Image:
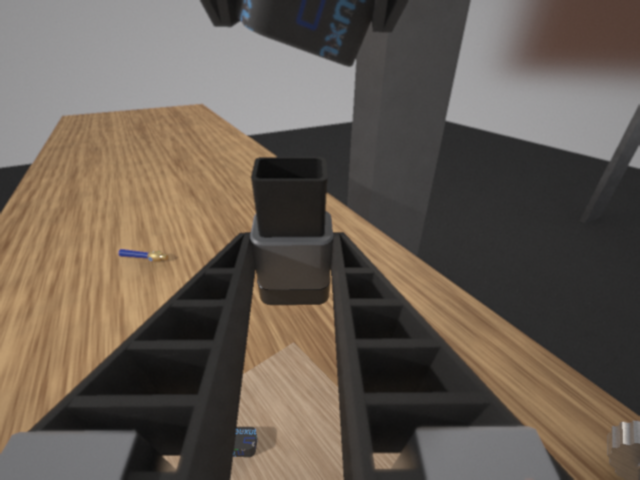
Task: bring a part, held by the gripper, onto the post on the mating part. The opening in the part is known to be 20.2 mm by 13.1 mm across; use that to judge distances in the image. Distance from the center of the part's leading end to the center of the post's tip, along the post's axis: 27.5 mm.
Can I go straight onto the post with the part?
No. Tilt the part's back end 21 degrees to the left and 3 degrees toward the viewer, pivoting on its leading end. Twist it 20 degrees clockwise, as seen from its back end. Shift the part 2 mm to the left and 1 mm toward the viewer. Then slide it straight on.
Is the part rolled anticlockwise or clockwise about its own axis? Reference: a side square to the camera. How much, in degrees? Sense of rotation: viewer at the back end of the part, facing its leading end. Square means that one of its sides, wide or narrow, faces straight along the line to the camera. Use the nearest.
anticlockwise, 21 degrees
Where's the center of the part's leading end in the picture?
[294, 40]
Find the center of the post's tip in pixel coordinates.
[289, 168]
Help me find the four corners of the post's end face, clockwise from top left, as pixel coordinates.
[255, 156], [325, 156], [327, 180], [249, 180]
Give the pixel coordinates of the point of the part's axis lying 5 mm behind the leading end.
[303, 11]
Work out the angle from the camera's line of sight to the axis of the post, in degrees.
60 degrees
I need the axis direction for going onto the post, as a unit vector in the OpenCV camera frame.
[-0.01, 0.73, 0.69]
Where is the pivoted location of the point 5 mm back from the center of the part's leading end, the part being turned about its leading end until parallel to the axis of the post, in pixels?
[294, 9]
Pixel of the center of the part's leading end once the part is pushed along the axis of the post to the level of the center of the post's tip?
[297, 165]
